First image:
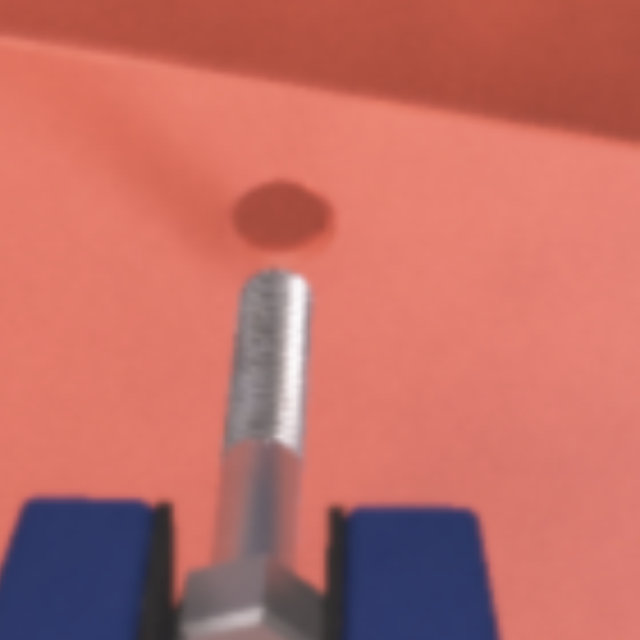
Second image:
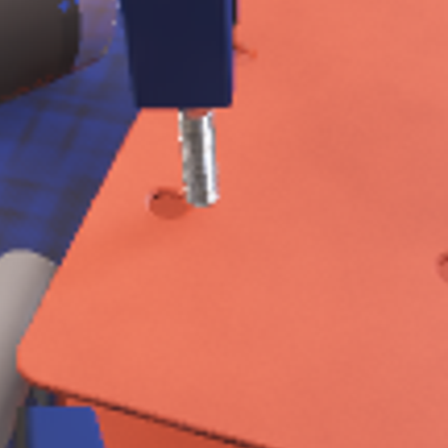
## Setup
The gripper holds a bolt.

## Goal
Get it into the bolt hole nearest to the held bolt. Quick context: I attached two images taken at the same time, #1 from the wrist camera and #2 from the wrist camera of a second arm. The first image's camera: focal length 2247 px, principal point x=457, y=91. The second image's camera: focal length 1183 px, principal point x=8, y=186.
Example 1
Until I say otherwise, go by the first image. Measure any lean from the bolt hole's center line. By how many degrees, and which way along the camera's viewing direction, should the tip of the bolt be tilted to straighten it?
6.2° toward the camera
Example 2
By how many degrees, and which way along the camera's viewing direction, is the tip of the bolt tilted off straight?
6.2° away from the camera
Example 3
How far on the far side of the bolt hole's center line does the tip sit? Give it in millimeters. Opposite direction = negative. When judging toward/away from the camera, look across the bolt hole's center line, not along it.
+6
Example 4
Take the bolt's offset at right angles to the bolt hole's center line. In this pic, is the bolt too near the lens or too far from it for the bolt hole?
Too far
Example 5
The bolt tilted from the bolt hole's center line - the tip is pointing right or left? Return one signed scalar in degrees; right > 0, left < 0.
+3.3
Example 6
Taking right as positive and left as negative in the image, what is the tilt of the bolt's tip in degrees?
3.3°
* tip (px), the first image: x=275, y=297
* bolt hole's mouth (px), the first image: x=279, y=223
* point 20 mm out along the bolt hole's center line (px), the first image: x=283, y=404
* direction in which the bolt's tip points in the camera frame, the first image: [-0.02, -0.51, 0.86]
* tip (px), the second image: x=201, y=196
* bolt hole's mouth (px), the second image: x=169, y=202
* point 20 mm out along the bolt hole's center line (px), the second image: x=174, y=114
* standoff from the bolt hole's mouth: 2 mm
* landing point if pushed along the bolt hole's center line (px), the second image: x=200, y=206
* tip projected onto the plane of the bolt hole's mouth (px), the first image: x=275, y=278
